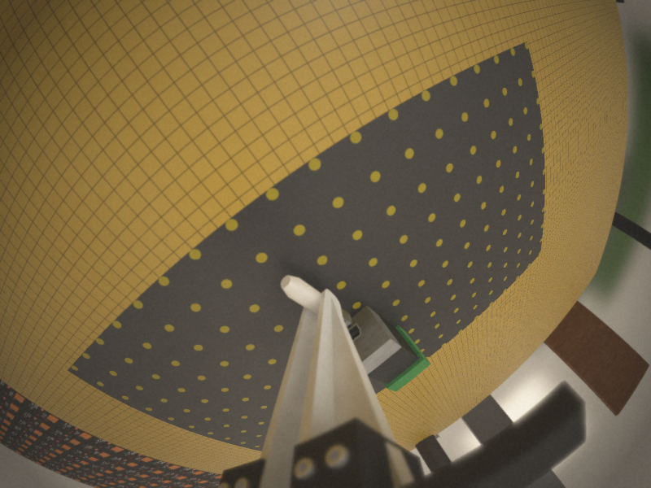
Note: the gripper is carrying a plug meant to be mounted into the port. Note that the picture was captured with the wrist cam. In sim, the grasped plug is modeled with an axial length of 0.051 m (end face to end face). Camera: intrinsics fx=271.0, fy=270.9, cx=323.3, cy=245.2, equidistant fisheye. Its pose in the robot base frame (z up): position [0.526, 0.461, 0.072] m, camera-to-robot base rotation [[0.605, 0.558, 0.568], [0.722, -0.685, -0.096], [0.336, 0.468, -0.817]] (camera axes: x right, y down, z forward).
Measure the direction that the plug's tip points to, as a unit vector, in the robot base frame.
[1.00, 0.02, 0.02]
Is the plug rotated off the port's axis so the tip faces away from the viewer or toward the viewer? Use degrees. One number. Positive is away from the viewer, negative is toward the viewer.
-2
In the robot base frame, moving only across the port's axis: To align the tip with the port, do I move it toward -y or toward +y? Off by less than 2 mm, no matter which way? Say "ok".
-y
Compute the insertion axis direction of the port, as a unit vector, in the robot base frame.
[1.00, 0.00, 0.00]
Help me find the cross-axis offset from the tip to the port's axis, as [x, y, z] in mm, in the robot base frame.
[0.0, -3.1, 1.4]
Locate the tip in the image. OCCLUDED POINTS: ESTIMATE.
(346, 321)
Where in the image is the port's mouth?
(353, 333)
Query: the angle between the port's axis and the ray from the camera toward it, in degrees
39
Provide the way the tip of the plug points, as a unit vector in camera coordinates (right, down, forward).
[0.63, 0.55, 0.55]
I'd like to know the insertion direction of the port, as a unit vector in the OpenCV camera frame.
[0.60, 0.56, 0.57]
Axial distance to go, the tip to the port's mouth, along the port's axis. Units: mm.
11.8 mm
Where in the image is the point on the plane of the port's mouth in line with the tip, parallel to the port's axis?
(356, 328)
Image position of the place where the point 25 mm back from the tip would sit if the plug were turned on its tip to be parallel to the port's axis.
(320, 304)
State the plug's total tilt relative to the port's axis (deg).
2
